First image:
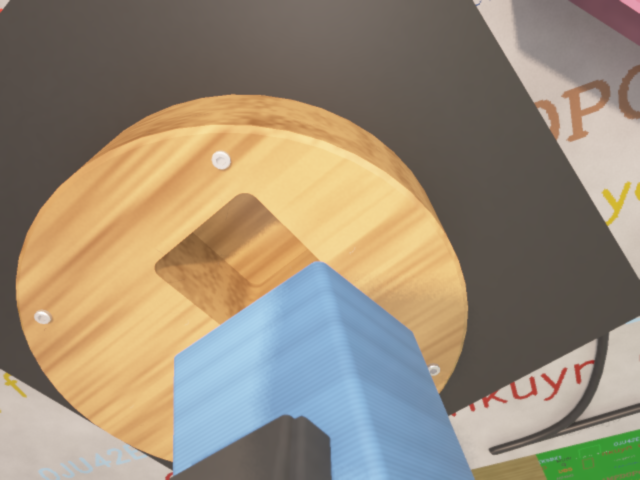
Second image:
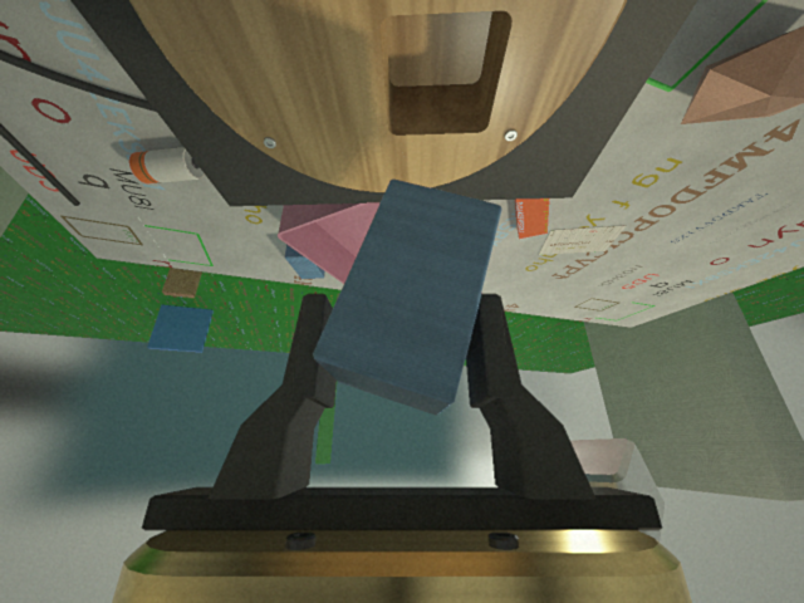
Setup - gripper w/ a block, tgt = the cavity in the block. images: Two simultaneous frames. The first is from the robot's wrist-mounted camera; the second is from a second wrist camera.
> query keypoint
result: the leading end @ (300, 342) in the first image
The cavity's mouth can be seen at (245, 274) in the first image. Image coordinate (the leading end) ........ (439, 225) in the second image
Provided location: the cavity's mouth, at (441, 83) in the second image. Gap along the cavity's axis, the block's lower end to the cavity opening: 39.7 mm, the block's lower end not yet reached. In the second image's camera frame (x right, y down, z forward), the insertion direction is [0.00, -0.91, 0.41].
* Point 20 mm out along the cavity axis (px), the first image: (234, 323)
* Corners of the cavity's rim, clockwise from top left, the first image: (148, 268), (245, 187), (339, 279), (245, 344)
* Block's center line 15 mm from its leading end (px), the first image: (317, 419)
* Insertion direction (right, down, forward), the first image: [-0.02, -0.51, 0.86]
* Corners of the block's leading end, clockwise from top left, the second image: (393, 178), (500, 204), (476, 262), (395, 241)
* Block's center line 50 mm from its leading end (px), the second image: (389, 375)
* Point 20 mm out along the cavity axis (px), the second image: (445, 126)
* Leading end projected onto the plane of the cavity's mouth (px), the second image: (434, 139)
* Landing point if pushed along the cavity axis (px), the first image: (304, 234)
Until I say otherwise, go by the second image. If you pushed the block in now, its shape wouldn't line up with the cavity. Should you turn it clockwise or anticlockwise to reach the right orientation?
Turn it anticlockwise.
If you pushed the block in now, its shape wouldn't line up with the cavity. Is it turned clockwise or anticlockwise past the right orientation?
It's turned clockwise past it.
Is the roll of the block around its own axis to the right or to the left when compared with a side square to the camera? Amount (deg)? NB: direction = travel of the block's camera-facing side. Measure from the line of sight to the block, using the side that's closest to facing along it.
Left, 6°
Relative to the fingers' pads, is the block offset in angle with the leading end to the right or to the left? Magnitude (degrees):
Right, 18°
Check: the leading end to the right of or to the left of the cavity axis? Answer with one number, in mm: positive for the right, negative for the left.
-3.7
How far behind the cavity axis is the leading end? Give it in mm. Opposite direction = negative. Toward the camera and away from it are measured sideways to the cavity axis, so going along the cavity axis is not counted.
19.7
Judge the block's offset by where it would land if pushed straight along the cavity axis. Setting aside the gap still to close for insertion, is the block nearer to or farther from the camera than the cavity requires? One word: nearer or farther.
farther
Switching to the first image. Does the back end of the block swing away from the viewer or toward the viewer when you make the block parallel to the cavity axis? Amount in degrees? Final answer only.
Toward, 12°
